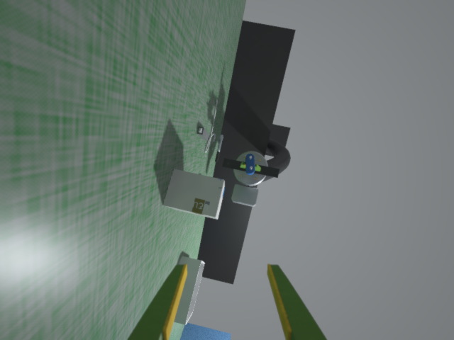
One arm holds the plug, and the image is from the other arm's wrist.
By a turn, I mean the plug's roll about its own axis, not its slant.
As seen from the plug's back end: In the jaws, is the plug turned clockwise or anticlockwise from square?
Clockwise
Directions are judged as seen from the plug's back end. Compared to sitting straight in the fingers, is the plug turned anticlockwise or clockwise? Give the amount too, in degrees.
15° clockwise
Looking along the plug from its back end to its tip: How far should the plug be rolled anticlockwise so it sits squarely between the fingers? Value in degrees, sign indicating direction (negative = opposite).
15
